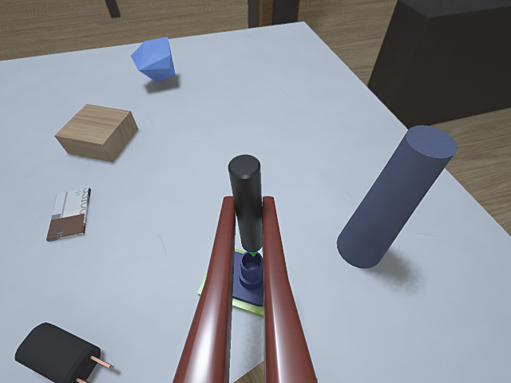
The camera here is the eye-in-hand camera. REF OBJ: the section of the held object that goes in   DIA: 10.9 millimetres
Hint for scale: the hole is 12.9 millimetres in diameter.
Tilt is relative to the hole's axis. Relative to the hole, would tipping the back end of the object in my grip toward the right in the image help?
Yes
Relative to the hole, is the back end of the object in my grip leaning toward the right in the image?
No
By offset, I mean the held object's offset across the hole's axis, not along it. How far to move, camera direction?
3.7 mm toward the camera.
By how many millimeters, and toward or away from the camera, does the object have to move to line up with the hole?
3.7 mm toward the camera.
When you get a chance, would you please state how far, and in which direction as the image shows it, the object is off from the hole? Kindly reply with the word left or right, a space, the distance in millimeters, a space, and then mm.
right 1.6 mm
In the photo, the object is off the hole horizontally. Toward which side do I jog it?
The left side
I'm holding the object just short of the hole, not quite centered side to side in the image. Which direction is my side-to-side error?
Rightward.
